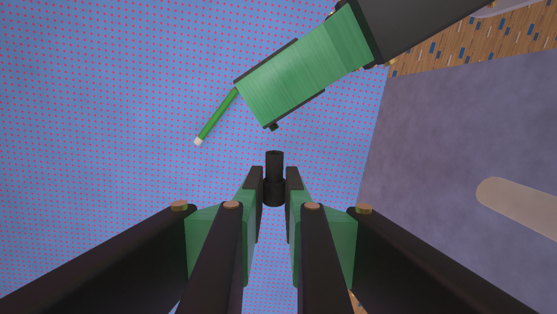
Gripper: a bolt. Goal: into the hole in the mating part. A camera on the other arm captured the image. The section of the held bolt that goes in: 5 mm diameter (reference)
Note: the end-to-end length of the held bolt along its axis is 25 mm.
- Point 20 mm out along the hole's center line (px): (275, 113)
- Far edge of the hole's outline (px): (274, 151)
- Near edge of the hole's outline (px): (274, 154)

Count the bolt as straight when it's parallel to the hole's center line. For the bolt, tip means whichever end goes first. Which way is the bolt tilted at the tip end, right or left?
Right

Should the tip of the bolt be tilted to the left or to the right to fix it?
The tip should be tilted to the left.
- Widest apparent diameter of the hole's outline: 11 px
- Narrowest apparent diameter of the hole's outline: 3 px
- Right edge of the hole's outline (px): (280, 152)
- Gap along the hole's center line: 12.1 mm
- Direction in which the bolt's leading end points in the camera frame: [0.52, 0.81, 0.26]
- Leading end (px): (275, 129)
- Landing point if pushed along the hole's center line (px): (274, 152)
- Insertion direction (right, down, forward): [-0.02, 0.95, 0.30]
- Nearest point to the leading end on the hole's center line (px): (274, 129)
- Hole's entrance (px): (274, 152)
